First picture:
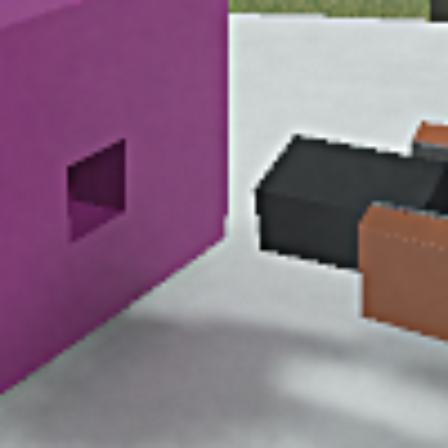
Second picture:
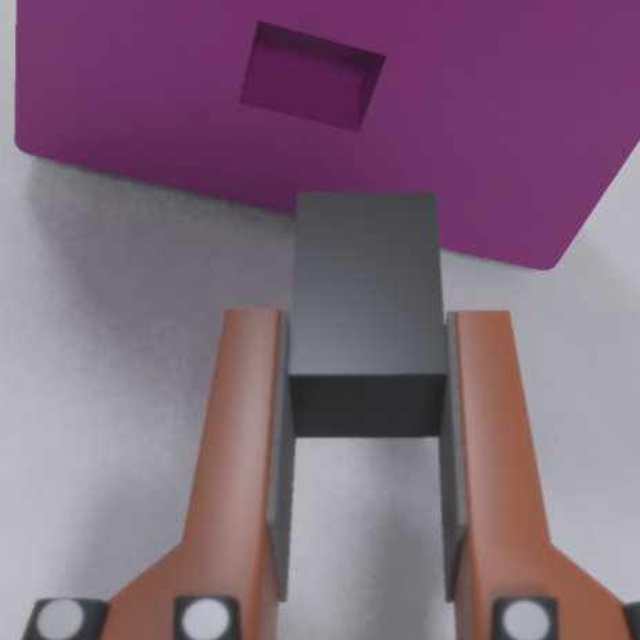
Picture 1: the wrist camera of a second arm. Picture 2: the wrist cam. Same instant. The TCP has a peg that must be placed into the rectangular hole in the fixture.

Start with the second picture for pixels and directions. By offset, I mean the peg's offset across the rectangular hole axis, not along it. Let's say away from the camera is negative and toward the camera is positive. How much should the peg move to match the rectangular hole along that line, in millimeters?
-1.5 mm
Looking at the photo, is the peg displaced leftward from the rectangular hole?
No
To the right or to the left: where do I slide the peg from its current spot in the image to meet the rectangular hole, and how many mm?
To the left, 10.2 mm
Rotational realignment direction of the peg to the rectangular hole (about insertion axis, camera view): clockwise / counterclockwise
clockwise
